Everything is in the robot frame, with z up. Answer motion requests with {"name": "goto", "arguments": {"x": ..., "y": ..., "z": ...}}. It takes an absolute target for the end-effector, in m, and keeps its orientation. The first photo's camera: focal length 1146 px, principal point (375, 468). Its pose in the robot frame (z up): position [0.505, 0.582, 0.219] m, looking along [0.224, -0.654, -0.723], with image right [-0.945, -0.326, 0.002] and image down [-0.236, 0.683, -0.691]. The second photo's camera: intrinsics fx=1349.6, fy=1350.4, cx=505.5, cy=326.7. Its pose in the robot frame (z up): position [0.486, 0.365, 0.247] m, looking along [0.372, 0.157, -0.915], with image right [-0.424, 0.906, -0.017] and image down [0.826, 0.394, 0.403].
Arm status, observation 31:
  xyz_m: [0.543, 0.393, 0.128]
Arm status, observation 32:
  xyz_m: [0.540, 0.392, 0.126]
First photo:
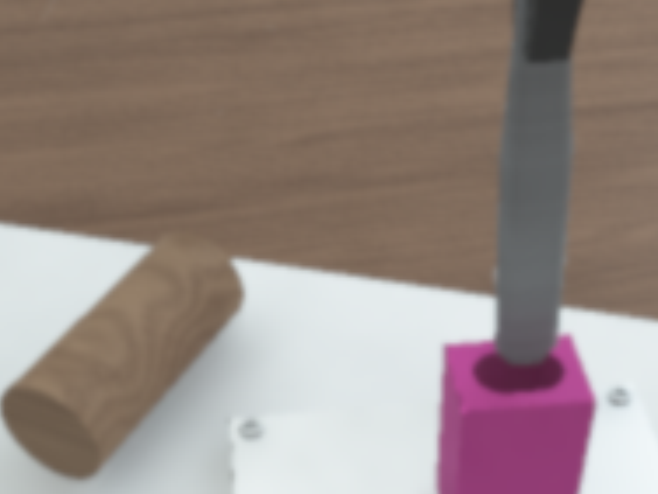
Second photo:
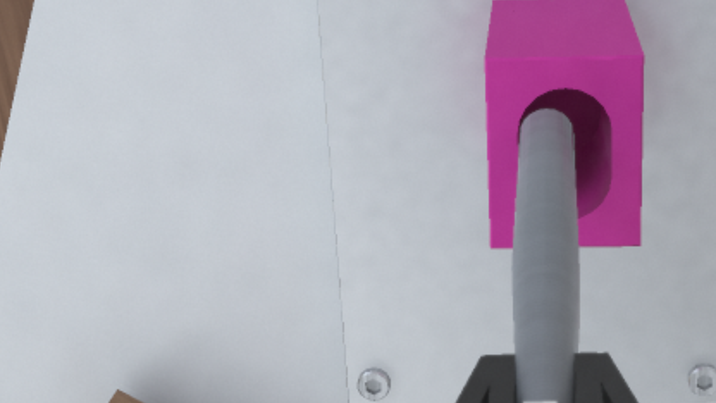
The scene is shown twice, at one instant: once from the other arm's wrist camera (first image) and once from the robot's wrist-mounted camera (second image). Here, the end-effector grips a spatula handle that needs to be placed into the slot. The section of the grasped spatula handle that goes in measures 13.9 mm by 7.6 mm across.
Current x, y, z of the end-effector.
[0.540, 0.392, 0.126]
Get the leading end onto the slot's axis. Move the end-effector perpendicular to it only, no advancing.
{"name": "goto", "arguments": {"x": 0.541, "y": 0.395, "z": 0.126}}
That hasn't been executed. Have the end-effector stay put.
{"name": "goto", "arguments": {"x": 0.540, "y": 0.392, "z": 0.126}}
